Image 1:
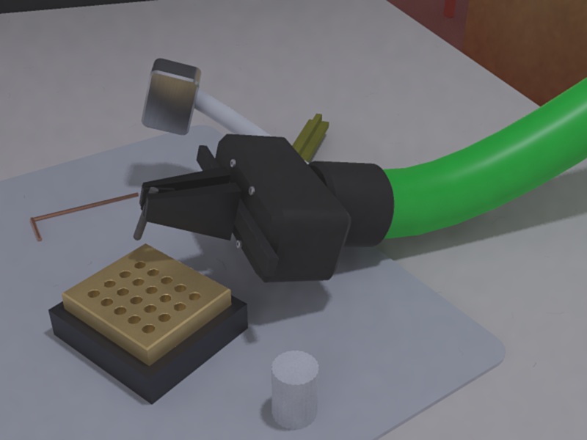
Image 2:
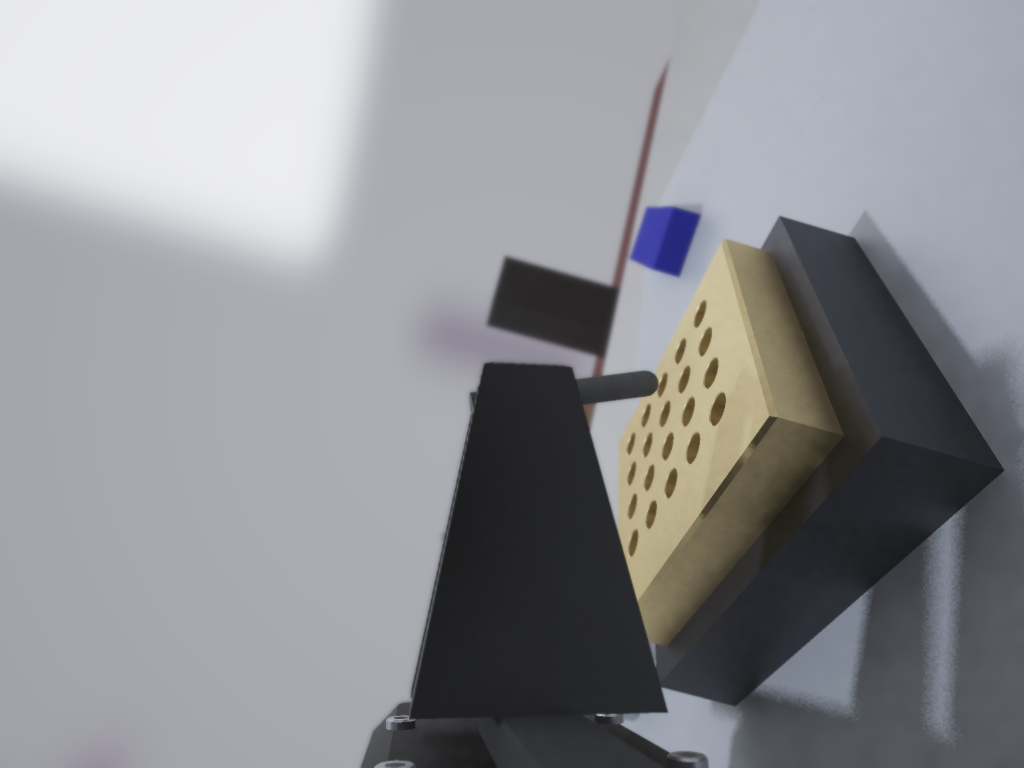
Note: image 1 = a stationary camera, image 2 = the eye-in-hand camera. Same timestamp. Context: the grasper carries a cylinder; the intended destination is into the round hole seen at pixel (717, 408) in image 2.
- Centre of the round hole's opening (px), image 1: (139,264)
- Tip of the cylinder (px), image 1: (136,239)
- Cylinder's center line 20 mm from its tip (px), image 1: (146,210)
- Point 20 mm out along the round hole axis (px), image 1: (136,236)
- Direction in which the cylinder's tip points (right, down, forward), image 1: [-0.38, 0.84, 0.38]
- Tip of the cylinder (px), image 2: (657,381)
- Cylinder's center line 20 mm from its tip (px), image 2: (550,395)
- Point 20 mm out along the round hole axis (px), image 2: (617,381)
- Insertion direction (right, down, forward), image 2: [0.96, 0.27, 0.04]
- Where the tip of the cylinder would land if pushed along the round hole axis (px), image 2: (731,402)
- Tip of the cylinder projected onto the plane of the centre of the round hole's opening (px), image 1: (138,259)
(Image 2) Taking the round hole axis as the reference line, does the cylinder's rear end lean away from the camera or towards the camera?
Towards
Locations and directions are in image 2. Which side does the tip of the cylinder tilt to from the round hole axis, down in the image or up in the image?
Up
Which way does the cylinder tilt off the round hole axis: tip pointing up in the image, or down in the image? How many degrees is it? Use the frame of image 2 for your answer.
21.6° up
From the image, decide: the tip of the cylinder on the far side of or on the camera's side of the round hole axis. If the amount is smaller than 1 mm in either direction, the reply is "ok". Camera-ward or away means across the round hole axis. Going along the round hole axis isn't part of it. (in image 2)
Camera's side
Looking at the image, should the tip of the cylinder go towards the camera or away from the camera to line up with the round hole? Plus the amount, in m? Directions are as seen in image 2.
0.0055 m away
